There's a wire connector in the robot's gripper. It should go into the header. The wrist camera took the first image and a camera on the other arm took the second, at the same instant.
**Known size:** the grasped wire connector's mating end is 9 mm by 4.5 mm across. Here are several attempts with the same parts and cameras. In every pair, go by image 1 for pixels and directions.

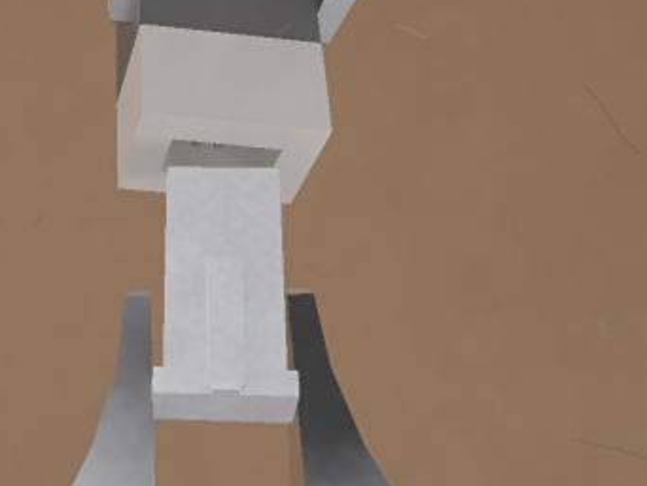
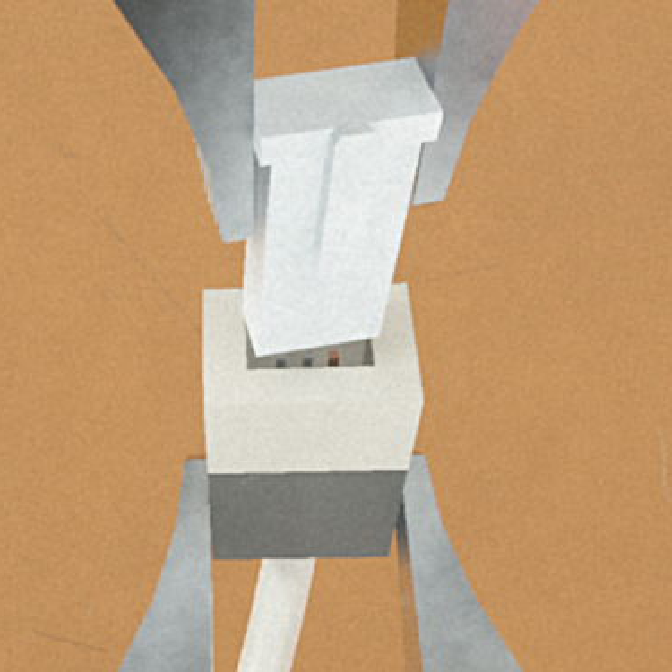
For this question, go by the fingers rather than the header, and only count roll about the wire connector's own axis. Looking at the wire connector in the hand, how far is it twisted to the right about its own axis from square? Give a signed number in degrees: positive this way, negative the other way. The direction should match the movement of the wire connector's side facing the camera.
0
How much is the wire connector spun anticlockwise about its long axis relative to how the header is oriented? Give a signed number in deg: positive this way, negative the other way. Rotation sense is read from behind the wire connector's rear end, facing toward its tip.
12
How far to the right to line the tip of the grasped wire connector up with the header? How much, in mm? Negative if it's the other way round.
0.0
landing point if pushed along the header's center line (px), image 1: (220, 160)
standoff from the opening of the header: 2.0 mm

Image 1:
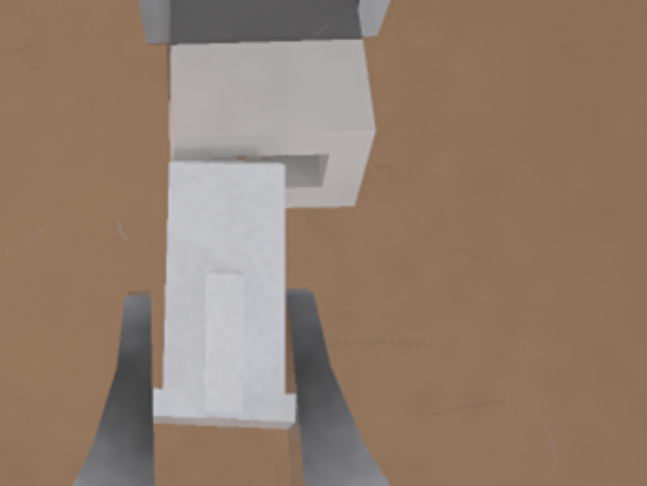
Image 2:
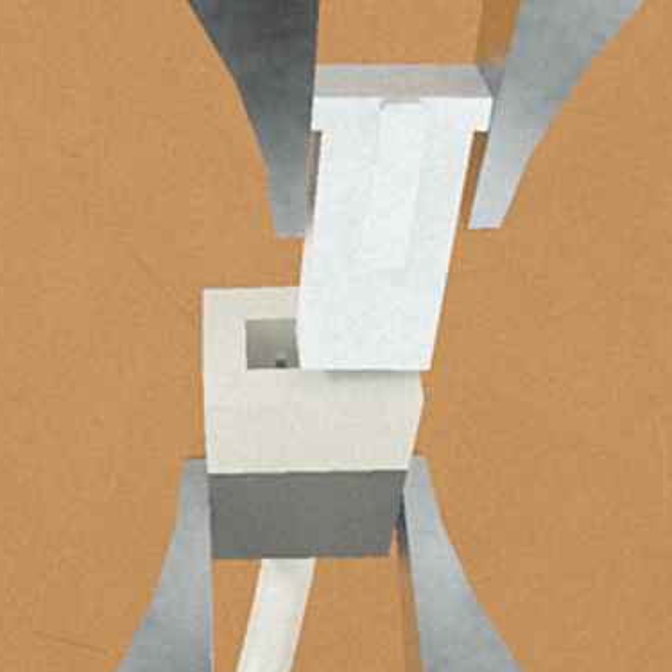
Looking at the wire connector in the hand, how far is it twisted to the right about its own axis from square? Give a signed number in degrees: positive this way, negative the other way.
0
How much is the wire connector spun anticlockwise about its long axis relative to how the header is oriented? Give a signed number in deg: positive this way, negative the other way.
0
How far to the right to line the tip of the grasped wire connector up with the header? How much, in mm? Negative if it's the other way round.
3.4
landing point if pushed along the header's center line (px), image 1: (224, 160)
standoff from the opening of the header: 0.9 mm
